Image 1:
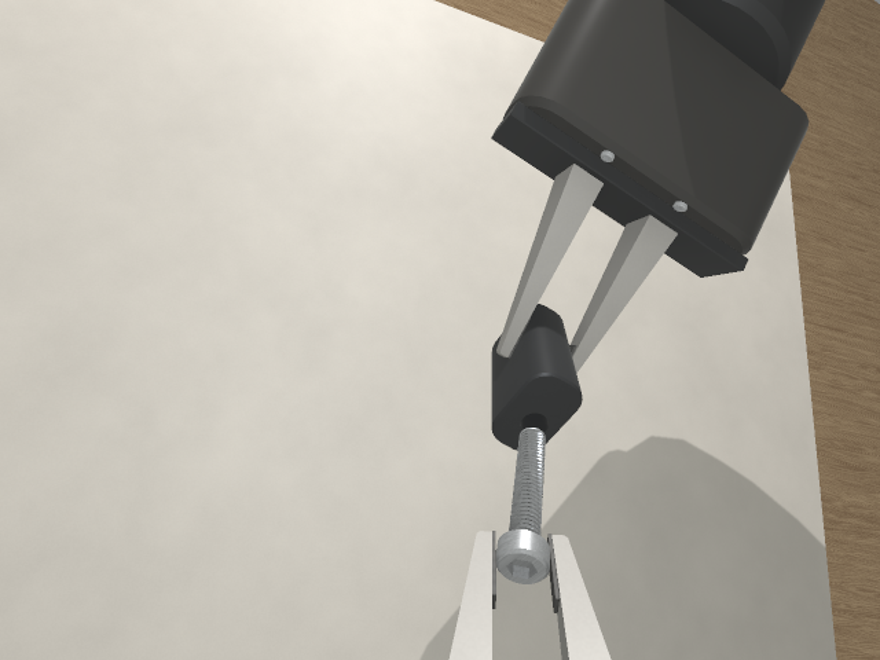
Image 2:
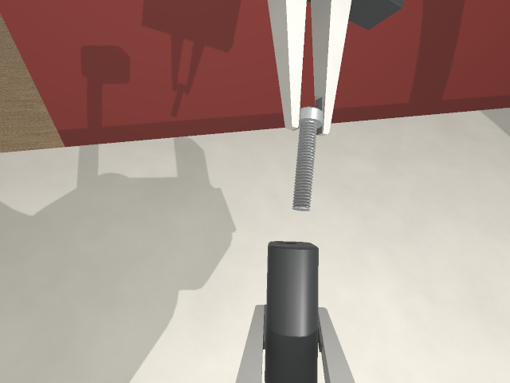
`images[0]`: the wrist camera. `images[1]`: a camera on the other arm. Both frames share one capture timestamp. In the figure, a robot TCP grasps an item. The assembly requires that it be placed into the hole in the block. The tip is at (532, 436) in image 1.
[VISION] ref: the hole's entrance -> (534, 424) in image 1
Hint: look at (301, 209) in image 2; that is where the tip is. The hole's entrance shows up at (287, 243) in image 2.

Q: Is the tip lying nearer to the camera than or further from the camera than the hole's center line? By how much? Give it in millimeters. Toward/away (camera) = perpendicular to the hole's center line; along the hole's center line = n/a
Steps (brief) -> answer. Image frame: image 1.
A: Image 1: tip at (532, 436), hole at (534, 424)
Image 2: tip at (301, 209), hole at (287, 243)
Let g be the gap along the axis, d the offset away from image 1's camera, and s the offset to the right in image 1
s ≈ -1.1 mm
In image 1 it looks 3.6 mm out along the axis: 0.62 g + 0.78 d = 3.6
In image 2 it looks 14.3 mm out along the axis: 1.0 g + 0.05 d - 0.05 s = 14.3
Solving: g = 14.6 mm, d = -7.0 mm
So: Nearer, 7.0 mm
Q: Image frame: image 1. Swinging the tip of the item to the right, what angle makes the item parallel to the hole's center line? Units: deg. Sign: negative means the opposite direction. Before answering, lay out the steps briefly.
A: Tip at (532, 436)
30 mm back along its center line: (526, 516)
If it were straight, that would be at (540, 514)
The difference has a component of 14.7 px to the left
At about 4.02 px/mm, that's 14.7 / 4.02 = 3.7 mm
Its tail end leans asin(3.7 / 30) = 7° that way, so its tip points to the right
So: -7
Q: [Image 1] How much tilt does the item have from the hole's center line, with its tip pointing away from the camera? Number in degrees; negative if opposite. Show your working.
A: If it were straight, the item would be seen about 40° from end-on
It's seen about 41° from end-on
Its tail end leans 41 - 40 = 1° further from the camera, so its tip points nearer to the camera
So: -1
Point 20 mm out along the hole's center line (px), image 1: (539, 466)
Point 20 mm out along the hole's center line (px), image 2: (288, 197)
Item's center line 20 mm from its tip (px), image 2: (305, 165)
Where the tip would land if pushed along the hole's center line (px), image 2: (300, 244)
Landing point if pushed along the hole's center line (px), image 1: (529, 407)
